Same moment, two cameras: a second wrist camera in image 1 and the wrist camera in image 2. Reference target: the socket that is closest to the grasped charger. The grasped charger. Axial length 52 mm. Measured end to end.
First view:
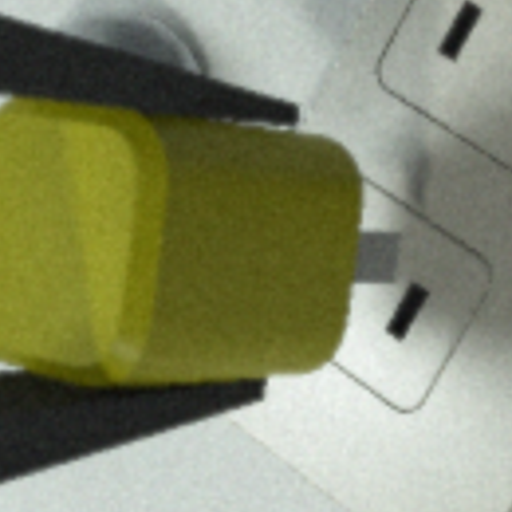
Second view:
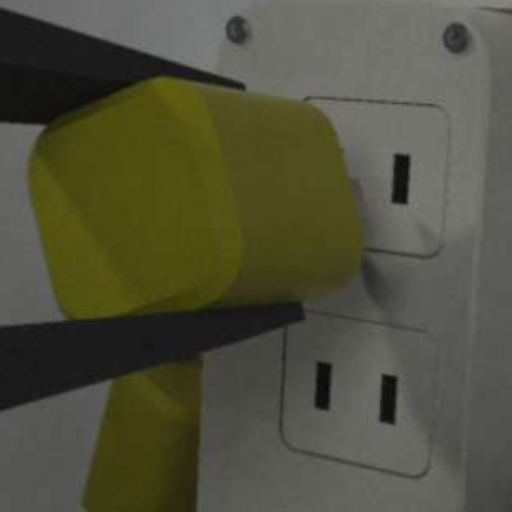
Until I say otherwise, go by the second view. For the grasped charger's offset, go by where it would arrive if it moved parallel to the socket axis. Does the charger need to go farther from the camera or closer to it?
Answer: Closer to the camera, by 1.1 mm.

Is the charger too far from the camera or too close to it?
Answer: Too far from the camera, by 1.1 mm.

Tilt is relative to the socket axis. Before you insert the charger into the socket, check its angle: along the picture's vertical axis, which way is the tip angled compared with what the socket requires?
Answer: Down

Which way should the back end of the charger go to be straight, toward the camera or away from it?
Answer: Away from the camera, by 8°.

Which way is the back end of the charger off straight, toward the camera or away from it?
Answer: Toward the camera, by 8°.

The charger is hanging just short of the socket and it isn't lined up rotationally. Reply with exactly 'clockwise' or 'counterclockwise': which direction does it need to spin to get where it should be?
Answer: clockwise

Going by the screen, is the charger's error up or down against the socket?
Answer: The error is down on the screen.

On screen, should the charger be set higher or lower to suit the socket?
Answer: higher
